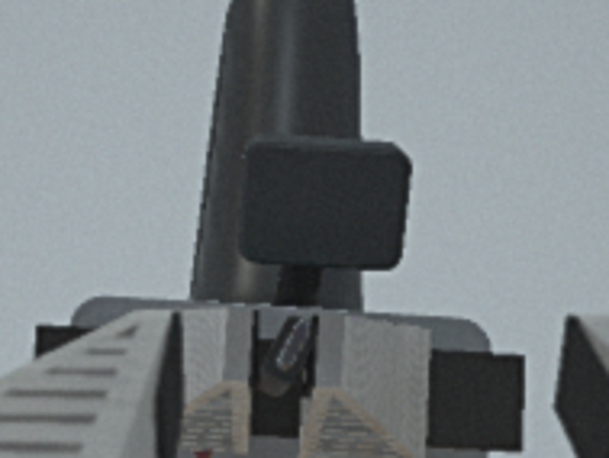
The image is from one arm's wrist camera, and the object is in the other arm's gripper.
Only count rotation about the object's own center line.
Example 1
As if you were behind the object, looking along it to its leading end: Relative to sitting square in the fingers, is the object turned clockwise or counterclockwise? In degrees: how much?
Counterclockwise, 24°
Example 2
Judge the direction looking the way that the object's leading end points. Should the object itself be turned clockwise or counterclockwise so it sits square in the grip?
Clockwise
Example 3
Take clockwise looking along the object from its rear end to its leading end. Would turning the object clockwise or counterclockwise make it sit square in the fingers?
Clockwise
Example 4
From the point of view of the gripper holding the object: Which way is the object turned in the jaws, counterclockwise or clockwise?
Counterclockwise
